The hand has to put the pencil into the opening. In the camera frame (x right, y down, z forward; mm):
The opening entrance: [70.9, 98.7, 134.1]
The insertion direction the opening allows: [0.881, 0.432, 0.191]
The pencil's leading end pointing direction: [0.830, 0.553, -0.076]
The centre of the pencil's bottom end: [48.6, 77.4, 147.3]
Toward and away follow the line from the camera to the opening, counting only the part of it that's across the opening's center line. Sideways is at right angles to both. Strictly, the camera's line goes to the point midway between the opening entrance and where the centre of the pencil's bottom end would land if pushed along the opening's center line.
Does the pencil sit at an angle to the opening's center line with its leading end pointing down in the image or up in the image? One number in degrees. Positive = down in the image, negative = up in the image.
13

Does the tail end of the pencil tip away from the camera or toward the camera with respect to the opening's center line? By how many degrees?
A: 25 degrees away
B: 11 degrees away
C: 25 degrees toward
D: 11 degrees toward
B

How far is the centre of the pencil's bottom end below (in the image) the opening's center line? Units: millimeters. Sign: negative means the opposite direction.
-16

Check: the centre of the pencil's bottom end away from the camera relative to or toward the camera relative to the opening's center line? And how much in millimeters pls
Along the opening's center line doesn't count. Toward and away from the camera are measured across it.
Away, 13 mm
